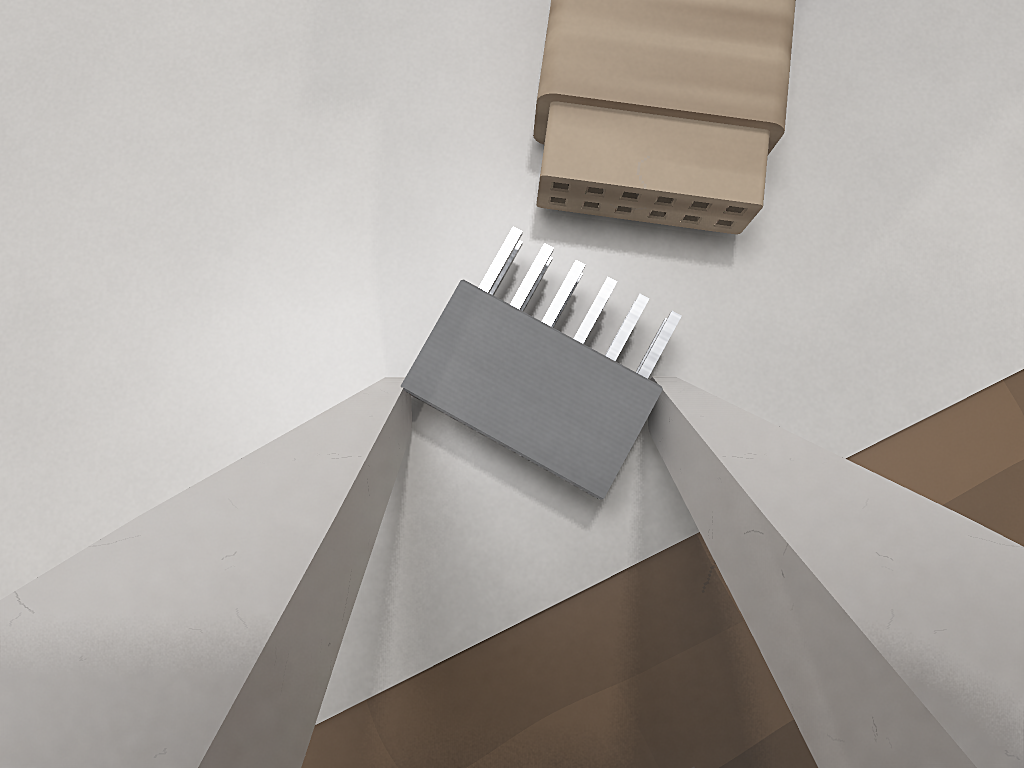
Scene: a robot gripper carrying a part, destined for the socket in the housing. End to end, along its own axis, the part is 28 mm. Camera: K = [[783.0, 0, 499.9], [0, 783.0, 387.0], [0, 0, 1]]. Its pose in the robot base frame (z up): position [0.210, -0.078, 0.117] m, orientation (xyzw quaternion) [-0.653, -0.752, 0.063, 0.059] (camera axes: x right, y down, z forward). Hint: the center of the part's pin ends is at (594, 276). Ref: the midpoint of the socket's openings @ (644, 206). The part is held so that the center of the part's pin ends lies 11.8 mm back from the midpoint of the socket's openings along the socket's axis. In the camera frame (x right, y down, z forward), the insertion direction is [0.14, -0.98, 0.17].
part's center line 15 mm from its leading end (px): (544, 366)
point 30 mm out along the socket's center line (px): (621, 404)
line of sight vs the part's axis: 75°
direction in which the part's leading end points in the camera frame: [0.49, -0.87, 0.08]
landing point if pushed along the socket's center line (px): (604, 200)
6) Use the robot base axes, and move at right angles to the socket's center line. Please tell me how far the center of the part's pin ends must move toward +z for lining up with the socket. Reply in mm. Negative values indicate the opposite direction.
-0.2
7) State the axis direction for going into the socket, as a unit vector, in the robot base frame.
[-1.00, 0.00, 0.00]
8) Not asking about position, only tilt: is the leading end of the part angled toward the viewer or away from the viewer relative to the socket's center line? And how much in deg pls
toward, 2°
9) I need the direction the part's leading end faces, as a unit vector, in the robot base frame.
[-0.93, 0.36, 0.08]
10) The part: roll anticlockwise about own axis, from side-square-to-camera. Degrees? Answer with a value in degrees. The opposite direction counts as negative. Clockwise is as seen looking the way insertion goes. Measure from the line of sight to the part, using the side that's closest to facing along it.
2
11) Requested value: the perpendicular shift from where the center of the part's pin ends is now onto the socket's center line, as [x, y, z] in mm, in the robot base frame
[0.0, 6.0, -0.2]
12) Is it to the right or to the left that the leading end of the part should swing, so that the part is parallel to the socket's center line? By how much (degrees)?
left, 21°
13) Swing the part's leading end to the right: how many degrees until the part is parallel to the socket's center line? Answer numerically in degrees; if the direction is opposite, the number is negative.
-21
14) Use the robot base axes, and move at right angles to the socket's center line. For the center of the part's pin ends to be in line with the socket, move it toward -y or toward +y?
+y
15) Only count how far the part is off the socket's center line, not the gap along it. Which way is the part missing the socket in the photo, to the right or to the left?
It's missing it to the left.
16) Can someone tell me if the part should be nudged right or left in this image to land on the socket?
It should be nudged right.
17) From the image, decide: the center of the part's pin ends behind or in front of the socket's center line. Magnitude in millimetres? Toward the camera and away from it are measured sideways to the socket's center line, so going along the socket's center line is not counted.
in front, 0.9 mm
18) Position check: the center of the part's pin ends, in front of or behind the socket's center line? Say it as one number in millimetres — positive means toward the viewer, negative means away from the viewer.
0.9
